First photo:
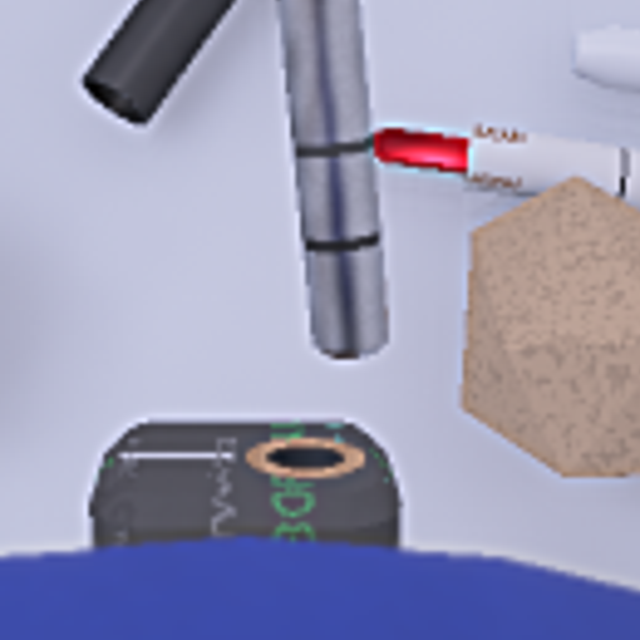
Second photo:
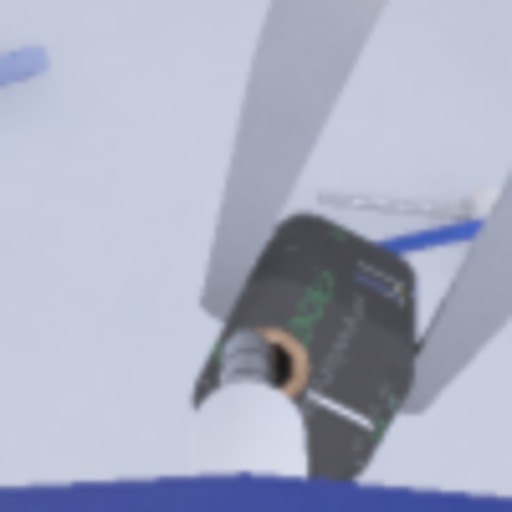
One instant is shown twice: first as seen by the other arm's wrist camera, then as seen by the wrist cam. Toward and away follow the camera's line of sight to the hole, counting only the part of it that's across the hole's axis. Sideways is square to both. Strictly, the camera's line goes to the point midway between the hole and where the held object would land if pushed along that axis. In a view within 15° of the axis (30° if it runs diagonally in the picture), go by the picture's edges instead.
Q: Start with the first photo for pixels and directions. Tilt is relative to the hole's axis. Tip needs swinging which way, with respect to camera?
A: Toward the camera.

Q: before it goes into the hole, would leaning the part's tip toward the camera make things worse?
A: no

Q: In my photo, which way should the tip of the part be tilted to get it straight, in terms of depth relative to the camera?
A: Toward the camera

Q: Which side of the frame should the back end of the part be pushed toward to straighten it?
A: Right

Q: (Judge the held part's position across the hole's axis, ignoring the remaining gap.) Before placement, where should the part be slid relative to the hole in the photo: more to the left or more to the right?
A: It should be slid more to the left.

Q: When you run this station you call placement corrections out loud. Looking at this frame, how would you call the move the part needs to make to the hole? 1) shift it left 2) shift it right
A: 1

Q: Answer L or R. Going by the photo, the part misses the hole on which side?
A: R

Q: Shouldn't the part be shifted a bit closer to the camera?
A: No

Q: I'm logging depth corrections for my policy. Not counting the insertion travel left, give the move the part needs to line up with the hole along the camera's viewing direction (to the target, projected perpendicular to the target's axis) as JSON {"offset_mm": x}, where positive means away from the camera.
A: {"offset_mm": 3.4}
